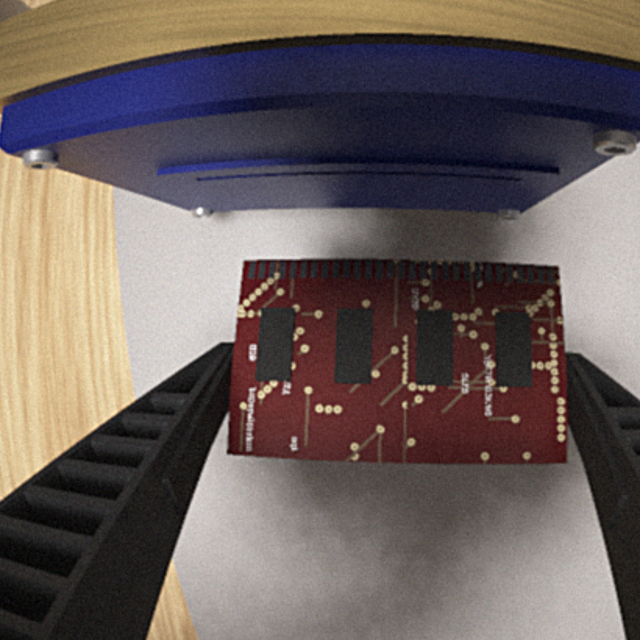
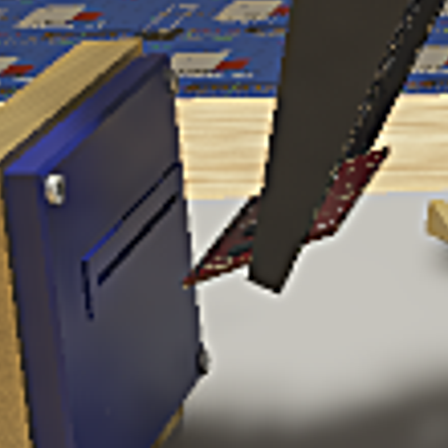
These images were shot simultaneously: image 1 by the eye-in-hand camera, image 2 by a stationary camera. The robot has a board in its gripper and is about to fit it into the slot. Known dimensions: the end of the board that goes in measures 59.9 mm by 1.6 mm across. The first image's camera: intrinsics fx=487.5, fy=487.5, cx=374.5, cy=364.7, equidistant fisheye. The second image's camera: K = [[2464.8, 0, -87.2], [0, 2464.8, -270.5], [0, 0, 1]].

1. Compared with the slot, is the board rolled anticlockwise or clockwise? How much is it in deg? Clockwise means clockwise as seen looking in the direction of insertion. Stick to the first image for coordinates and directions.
0°
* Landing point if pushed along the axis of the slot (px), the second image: (152, 240)
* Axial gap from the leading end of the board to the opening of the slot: 15.7 mm
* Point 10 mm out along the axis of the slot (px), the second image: (181, 237)
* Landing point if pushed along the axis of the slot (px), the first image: (402, 177)
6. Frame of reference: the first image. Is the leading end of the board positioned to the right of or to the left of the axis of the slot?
Right
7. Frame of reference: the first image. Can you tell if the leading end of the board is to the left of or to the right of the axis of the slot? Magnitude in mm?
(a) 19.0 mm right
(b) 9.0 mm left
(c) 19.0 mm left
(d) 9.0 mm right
d
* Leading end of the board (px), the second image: (218, 240)
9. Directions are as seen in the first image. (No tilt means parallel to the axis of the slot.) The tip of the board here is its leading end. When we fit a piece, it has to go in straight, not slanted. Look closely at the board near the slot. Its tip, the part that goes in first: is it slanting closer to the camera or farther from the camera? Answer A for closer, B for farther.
B
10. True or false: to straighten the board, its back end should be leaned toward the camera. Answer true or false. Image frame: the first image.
false
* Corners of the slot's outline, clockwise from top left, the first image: (195, 178), (521, 178), (518, 180), (200, 180)
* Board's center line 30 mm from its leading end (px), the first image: (397, 424)
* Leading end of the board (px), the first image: (401, 260)
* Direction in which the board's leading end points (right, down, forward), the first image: [0.03, -0.98, 0.19]
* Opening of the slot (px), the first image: (353, 172)
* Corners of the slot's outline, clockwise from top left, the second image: (175, 191), (176, 201), (98, 287), (97, 276)
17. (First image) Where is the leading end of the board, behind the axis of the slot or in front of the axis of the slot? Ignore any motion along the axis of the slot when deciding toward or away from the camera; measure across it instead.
Behind
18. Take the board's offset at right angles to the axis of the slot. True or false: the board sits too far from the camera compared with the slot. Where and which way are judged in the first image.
True
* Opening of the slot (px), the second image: (139, 237)
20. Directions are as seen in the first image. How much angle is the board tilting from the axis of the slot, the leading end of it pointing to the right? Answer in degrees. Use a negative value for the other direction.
1
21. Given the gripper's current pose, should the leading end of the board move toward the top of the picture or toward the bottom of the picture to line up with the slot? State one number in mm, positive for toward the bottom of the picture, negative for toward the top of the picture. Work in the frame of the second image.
-0.7
